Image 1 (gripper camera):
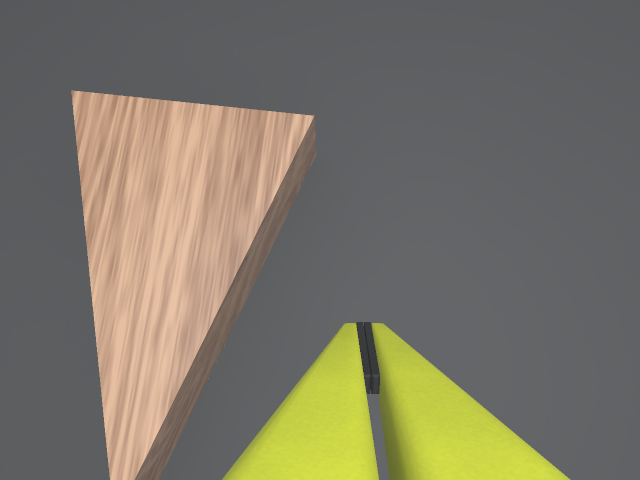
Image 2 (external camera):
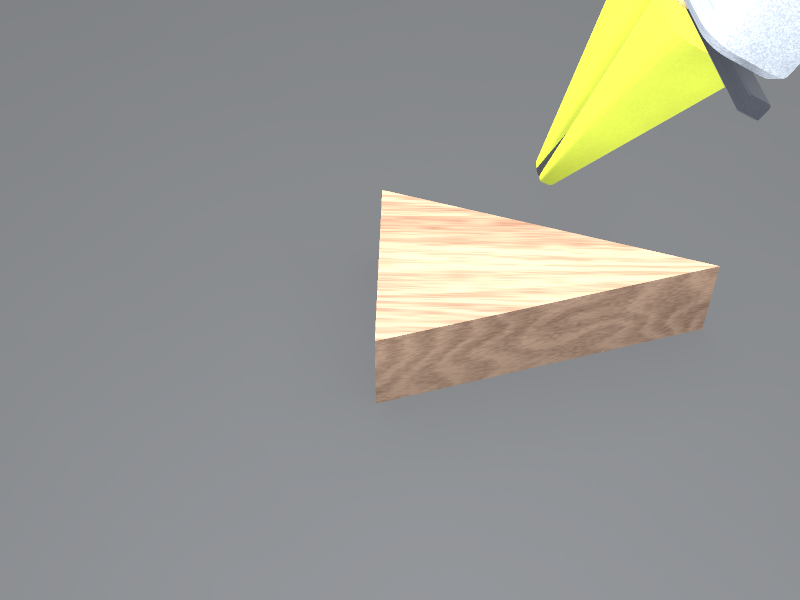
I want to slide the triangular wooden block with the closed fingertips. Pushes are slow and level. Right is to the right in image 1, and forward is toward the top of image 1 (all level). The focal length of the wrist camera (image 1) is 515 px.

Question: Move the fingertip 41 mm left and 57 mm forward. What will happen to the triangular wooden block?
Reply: It slides, and turns counterclockwise by about 30° (seen from above).
